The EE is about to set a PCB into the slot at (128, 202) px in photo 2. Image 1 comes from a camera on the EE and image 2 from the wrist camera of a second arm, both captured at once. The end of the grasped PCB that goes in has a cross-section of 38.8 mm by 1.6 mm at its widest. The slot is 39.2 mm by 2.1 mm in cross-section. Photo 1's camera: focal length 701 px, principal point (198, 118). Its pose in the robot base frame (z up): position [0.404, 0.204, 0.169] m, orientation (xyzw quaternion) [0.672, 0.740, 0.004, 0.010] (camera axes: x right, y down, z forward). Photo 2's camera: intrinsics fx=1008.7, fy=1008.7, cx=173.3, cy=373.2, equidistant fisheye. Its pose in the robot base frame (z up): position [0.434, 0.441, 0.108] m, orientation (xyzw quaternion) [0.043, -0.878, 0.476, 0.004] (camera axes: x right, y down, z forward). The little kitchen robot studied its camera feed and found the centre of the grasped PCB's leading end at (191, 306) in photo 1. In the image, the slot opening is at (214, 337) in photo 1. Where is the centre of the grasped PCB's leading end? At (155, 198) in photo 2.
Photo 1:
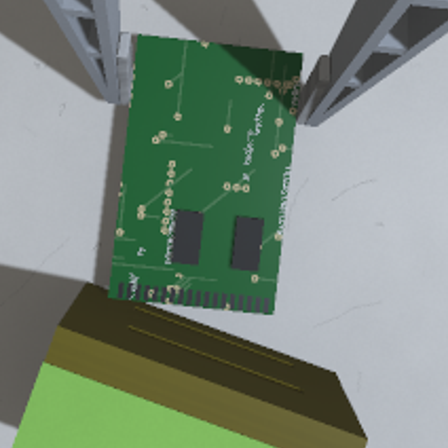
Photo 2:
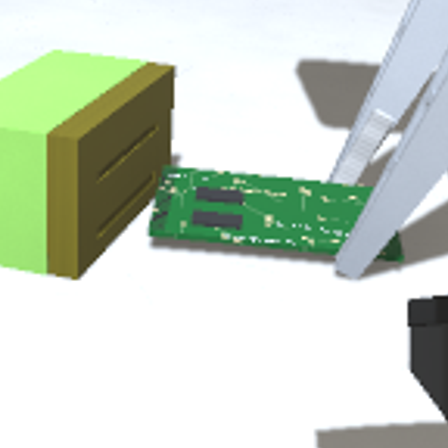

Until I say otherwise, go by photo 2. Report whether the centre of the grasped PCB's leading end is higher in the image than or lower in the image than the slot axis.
higher

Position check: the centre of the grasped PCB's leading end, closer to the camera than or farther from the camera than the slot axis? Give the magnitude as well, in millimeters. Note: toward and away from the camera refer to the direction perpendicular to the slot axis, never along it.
7.3 mm farther

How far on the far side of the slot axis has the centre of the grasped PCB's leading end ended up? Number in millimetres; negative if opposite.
+7.3

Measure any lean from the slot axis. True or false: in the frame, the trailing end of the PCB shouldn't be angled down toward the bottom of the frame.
False

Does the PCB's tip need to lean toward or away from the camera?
It needs to lean away from the camera.
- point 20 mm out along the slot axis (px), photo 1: (244, 256)
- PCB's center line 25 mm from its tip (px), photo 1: (203, 199)
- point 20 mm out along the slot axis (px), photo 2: (204, 216)
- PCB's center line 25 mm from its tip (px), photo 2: (253, 207)
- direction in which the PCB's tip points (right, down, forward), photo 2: [-0.99, -0.10, 0.04]
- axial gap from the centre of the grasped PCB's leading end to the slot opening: 4.7 mm
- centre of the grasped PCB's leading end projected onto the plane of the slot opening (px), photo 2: (138, 195)
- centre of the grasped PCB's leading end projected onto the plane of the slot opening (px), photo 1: (184, 324)

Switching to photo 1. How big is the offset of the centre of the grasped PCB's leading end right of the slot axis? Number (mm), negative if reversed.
-7.7
